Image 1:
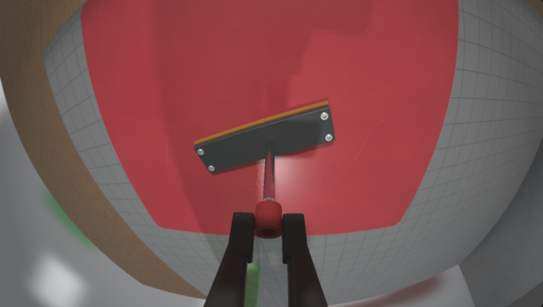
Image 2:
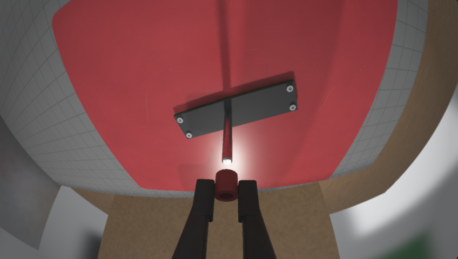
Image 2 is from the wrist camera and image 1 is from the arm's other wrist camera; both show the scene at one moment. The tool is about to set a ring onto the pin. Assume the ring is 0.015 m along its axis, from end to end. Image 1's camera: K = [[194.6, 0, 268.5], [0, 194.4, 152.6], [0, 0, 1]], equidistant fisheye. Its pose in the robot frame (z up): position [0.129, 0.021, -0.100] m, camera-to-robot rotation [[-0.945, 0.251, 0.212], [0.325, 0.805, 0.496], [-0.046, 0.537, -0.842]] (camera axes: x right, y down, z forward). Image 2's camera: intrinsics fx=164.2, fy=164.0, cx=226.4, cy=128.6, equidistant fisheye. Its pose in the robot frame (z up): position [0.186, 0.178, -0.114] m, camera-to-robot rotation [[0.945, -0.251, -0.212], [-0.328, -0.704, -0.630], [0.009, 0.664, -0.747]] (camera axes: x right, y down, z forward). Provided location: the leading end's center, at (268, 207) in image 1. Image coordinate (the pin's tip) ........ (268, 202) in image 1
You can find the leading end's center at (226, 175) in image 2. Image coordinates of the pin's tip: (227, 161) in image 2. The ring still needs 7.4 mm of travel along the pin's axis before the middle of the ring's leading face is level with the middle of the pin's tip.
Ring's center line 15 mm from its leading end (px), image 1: (268, 232)
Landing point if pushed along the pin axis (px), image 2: (226, 166)
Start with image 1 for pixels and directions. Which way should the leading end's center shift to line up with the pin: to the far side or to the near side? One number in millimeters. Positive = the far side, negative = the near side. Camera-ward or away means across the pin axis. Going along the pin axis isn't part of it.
4.7
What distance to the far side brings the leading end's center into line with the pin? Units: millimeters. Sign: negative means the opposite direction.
4.7
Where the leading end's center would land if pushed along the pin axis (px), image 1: (269, 197)
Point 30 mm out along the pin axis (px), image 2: (226, 204)
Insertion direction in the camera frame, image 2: [0.02, -0.60, 0.80]
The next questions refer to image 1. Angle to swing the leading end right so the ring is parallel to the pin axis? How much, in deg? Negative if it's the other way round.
0
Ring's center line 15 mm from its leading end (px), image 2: (226, 196)
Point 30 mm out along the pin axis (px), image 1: (267, 250)
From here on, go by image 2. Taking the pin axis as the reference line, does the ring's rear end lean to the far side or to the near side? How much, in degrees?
0°
